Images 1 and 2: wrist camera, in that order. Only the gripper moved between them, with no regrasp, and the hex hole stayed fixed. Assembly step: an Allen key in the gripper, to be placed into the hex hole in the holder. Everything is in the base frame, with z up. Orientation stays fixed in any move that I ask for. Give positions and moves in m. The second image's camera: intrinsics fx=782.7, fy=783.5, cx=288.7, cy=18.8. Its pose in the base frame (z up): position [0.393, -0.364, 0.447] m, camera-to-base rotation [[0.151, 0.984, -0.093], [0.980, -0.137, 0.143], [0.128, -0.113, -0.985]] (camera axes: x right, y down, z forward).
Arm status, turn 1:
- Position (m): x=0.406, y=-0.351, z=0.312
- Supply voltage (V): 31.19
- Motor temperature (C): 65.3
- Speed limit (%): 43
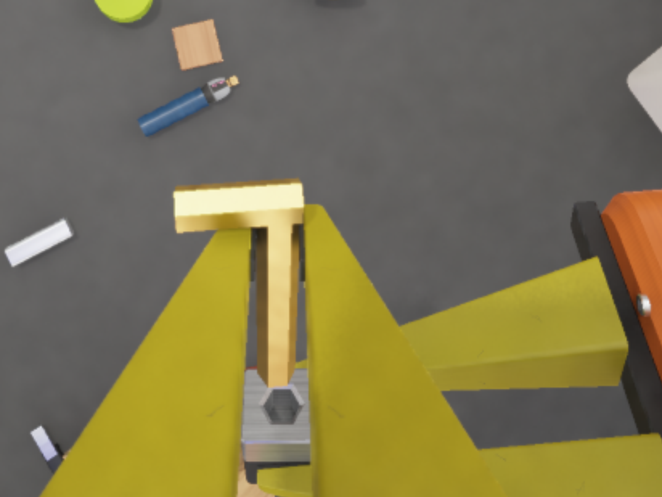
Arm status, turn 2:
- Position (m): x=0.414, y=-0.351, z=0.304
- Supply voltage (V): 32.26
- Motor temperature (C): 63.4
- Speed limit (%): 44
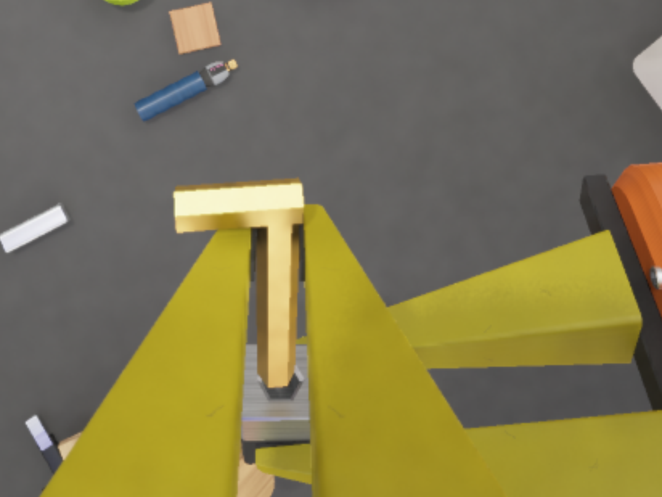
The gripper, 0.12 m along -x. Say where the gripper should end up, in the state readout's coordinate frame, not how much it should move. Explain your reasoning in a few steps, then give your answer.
Now at x=0.414, y=-0.351, z=0.304
Move by x=-0.120, y=0.000, z=0.000
x: 0.414 - 0.120 = 0.294
y: -0.351 + 0.000 = -0.351
z: 0.304 + 0.000 = 0.304
Answer: x=0.294, y=-0.351, z=0.304

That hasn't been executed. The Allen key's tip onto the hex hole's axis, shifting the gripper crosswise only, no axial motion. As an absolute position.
x=0.411, y=-0.350, z=0.301
